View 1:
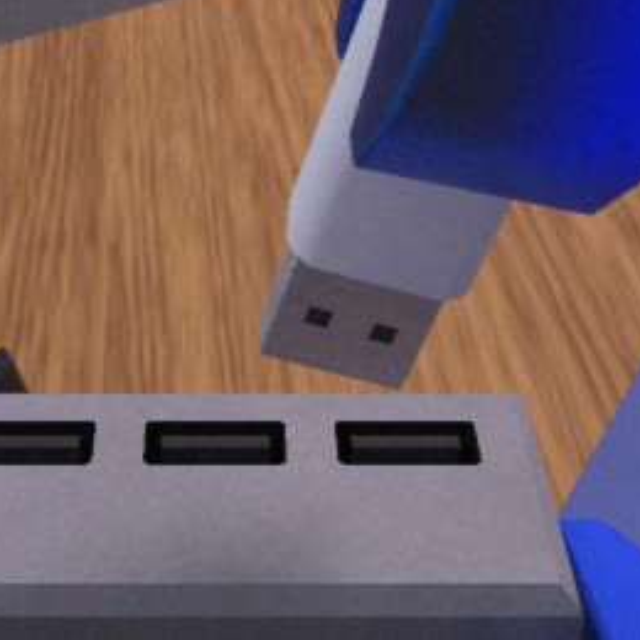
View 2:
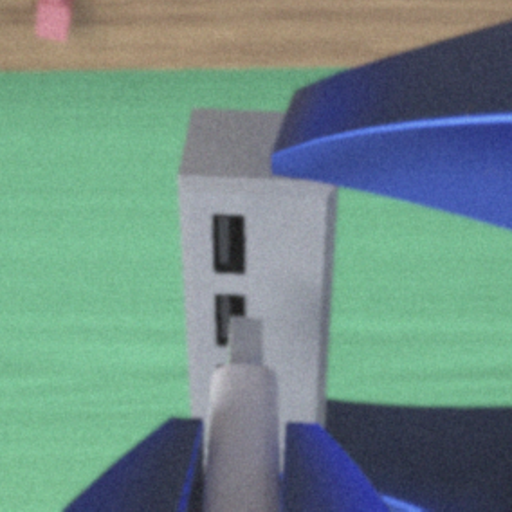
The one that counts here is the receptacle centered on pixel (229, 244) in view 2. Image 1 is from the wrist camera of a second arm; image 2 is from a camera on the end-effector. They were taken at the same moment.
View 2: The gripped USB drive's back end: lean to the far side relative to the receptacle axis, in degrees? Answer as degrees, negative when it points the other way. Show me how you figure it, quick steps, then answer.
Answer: If it were straight, the gripped USB drive would be seen about 51° from end-on
It's seen about 36° from end-on
Its back end leans 51 - 36 = 15° to the near side, so its tip points to the far side
Answer: -15

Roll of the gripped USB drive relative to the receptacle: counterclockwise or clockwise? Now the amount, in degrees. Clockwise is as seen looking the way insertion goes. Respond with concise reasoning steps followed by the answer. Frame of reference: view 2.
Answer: Across its tip, its midline runs from [227, 350] to [258, 352]
Matched to the receptacle, that would run from [227, 352] to [258, 351]
So it's rolled about 5° clockwise
Answer: 5 degrees clockwise

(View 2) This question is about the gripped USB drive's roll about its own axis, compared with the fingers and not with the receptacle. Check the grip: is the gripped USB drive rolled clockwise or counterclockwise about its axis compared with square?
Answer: clockwise

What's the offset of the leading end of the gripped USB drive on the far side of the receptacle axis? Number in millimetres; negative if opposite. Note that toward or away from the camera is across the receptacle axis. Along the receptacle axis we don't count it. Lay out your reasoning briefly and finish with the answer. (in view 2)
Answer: View 2: tip at [243, 351], receptacle at [229, 244]
View 1: tip at [329, 353], receptacle at [407, 442]
Let g be the gap along the axis, d the offset away from view 2's camera, and s the offset to the right in view 2
s ≈ 4.0 mm
In view 2 it looks 14.6 mm out along the axis: 0.71 g + 0.7 d - 0.01 s = 14.6
In view 1 it looks -6.8 mm across the axis (right is positive): -1.0 d + 0.09 s = -6.8
Solving: g = 13.6 mm, d = 7.2 mm
Answer: 7.2

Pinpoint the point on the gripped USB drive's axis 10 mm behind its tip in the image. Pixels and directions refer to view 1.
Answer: [367, 266]

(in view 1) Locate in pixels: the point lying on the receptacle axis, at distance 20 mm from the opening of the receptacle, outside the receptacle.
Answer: [422, 264]

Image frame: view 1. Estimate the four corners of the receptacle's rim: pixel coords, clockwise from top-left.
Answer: [333, 420], [473, 420], [483, 464], [338, 464]

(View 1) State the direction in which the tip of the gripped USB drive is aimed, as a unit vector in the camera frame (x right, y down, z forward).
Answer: [-0.26, 0.82, 0.51]

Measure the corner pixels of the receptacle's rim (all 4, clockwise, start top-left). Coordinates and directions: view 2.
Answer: [211, 213], [245, 215], [245, 274], [213, 273]

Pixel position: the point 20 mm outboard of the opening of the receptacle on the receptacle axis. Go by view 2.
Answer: [214, 352]

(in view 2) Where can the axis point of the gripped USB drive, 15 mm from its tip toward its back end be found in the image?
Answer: [241, 423]

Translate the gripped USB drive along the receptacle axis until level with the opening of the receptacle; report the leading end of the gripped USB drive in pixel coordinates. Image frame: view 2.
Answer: [250, 281]

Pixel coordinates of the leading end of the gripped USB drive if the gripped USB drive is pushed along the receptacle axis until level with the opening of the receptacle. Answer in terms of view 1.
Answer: [323, 471]

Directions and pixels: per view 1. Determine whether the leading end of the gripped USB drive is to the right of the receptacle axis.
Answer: no
